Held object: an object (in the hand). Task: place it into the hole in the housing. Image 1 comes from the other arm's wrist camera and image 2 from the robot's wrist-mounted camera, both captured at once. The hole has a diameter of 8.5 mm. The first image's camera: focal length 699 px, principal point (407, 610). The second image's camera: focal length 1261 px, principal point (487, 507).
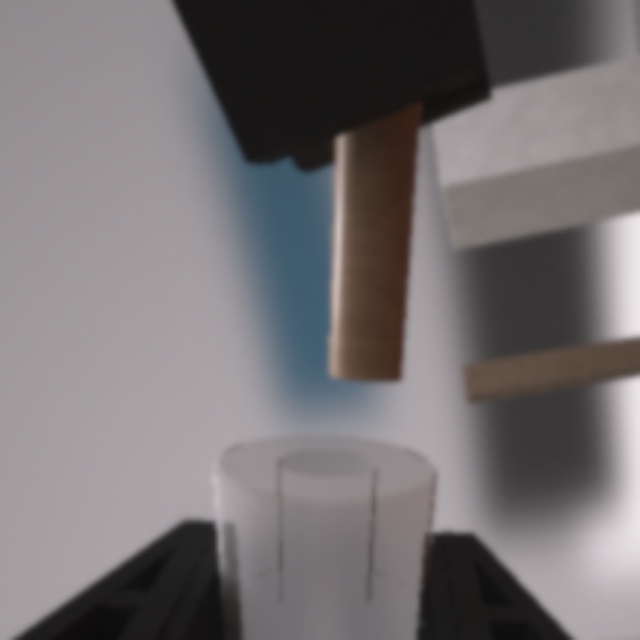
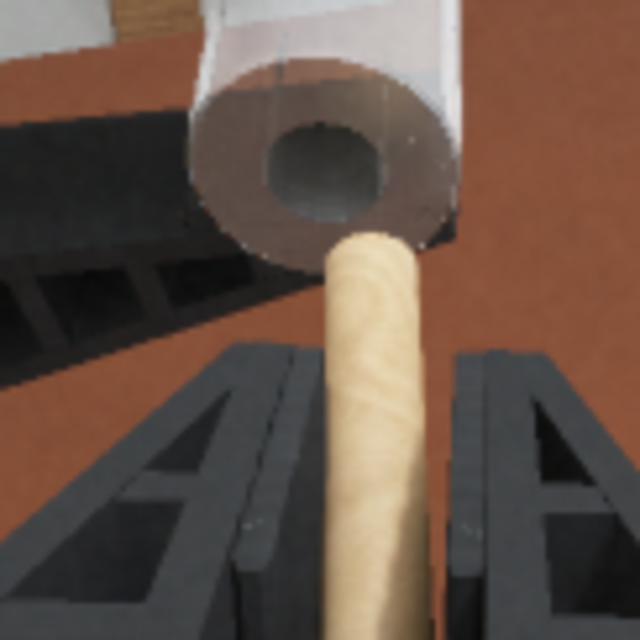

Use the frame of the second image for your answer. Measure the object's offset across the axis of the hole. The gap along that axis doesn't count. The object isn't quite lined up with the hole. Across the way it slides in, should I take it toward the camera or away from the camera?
toward
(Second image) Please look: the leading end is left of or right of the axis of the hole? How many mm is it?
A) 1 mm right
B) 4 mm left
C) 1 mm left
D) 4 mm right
D
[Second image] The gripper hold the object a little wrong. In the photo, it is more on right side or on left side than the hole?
Right side
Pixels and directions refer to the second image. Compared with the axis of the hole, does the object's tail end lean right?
yes
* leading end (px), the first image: (366, 377)
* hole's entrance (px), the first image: (327, 462)
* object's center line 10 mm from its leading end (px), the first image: (372, 245)
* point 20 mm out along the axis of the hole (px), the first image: (331, 193)
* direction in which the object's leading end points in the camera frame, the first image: [-0.08, 0.90, 0.44]
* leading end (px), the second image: (371, 269)
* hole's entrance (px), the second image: (325, 174)
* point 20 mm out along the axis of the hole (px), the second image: (308, 388)
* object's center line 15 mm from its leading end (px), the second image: (374, 438)
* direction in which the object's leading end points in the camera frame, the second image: [-0.07, -0.80, 0.60]
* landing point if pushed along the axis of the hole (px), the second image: (374, 203)
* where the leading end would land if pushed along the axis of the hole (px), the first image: (363, 455)
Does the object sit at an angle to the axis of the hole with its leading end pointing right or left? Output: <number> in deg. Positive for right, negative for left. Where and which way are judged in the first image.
-1
